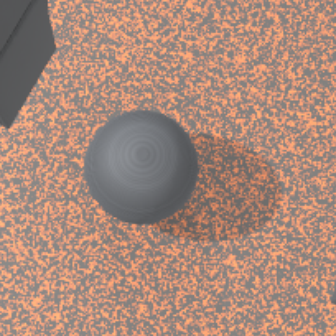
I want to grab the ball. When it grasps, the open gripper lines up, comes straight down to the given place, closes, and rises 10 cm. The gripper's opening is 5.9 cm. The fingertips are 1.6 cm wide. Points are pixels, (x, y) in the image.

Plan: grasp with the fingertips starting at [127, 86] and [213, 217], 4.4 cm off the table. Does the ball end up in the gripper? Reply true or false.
false
